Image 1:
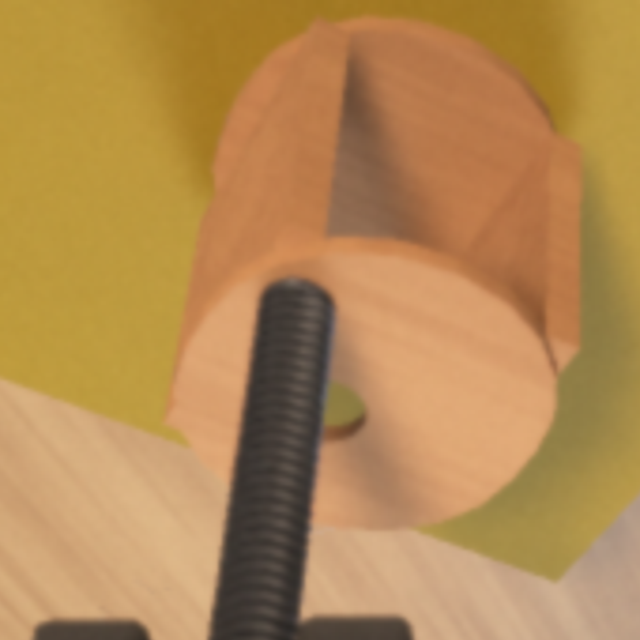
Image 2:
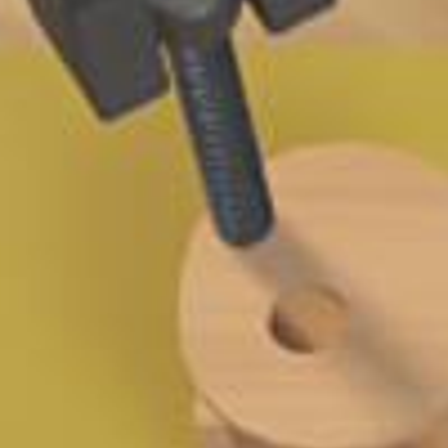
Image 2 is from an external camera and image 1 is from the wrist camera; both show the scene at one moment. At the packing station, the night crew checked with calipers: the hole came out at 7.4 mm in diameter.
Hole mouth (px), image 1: [321, 411]
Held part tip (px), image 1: [297, 303]
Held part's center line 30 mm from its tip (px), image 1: [255, 619]
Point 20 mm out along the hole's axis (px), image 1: [297, 607]
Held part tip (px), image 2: [244, 222]
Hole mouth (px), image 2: [306, 318]
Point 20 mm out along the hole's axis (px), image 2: [280, 211]
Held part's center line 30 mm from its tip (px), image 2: [201, 53]
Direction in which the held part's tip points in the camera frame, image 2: [-0.01, 0.49, 0.87]
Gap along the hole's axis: 0.2 mm
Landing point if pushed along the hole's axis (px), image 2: [244, 223]
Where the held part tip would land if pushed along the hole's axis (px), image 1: [298, 302]
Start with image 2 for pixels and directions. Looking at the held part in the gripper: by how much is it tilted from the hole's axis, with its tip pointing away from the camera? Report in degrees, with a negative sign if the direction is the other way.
0.0
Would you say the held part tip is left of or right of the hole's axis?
Left
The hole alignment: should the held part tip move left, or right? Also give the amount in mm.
Right, 3.4 mm
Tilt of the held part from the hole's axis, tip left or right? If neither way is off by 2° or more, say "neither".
neither
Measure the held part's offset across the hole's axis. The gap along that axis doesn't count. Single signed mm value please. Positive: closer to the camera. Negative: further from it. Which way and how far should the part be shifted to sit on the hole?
11.4
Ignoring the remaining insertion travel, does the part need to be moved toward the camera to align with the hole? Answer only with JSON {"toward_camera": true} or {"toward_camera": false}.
{"toward_camera": true}
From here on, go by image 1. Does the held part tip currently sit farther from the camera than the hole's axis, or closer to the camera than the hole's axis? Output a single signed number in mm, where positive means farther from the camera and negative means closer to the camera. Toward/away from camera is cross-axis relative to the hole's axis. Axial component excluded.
-11.5
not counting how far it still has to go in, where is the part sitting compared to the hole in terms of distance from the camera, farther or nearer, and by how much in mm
nearer, 11.5 mm
